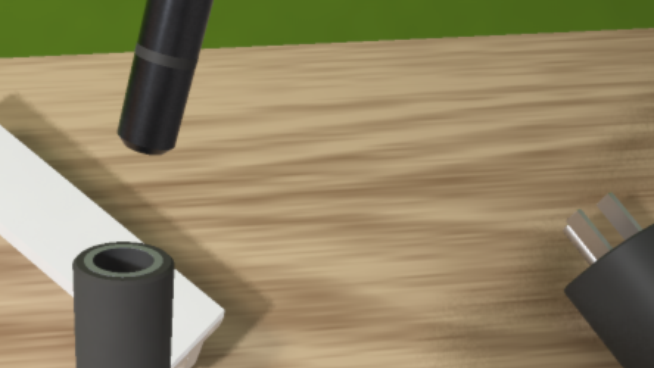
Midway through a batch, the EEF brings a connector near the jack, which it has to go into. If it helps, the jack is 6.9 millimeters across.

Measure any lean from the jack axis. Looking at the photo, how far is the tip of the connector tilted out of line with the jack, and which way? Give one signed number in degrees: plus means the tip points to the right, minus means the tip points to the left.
-13°

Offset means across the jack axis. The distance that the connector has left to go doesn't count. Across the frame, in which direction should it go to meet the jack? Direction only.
left

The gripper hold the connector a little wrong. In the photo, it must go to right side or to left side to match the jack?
Left side

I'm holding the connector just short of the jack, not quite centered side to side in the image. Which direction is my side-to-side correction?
Leftward.

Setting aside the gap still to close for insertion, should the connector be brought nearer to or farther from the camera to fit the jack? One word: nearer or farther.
nearer
